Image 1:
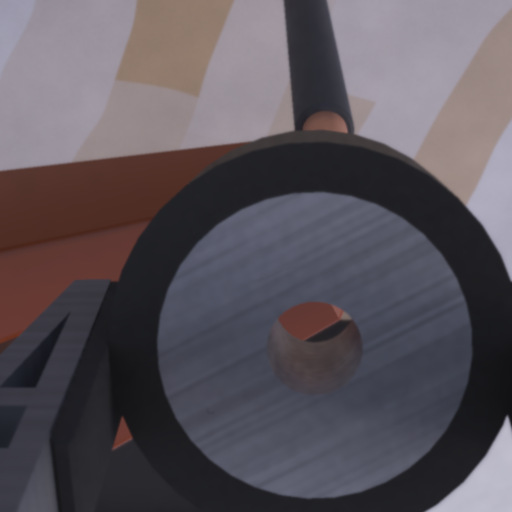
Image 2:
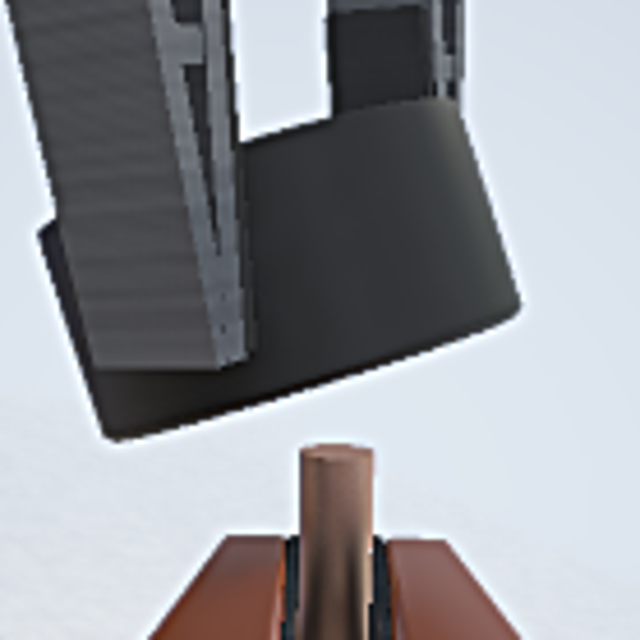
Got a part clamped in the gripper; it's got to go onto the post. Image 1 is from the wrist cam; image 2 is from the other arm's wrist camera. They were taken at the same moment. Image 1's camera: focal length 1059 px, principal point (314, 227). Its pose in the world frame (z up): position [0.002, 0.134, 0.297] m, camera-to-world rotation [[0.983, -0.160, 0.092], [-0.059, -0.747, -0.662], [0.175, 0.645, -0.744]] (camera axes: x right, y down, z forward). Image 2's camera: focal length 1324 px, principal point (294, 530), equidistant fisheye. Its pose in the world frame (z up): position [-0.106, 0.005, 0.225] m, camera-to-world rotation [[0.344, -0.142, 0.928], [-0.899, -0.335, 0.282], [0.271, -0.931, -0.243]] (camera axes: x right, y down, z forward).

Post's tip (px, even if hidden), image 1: (345, 272)
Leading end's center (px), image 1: (314, 303)
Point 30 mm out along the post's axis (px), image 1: (368, 421)
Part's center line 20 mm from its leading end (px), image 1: (314, 346)
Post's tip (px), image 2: (337, 451)
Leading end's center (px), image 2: (314, 376)
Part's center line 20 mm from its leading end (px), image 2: (250, 176)
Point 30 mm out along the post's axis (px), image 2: (343, 146)
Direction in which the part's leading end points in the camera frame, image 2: [0.30, 0.94, 0.16]
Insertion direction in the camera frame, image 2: [-0.02, 0.96, 0.27]
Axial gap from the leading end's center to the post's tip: 8.0 mm
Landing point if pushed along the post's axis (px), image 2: (312, 458)
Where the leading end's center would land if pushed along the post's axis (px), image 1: (311, 269)
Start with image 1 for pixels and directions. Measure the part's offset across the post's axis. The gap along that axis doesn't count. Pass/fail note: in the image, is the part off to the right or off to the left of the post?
Off to the left
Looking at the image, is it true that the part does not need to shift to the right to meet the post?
No
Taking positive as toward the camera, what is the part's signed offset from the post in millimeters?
+1.1 mm
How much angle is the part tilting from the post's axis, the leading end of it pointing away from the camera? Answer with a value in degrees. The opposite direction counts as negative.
19
